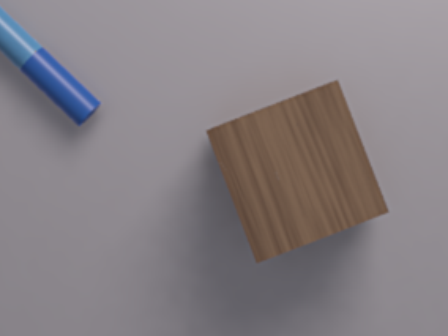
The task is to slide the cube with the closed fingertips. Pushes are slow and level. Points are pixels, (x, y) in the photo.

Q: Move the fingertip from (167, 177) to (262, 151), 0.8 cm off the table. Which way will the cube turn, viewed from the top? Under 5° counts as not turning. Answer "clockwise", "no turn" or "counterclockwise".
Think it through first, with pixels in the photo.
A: In the photo, it goes mostly right.
The center of mass is at (295, 167).
The push's line passes above the center of mass.
Pushing right, above the center of mass, turns it clockwise.
Answer: clockwise
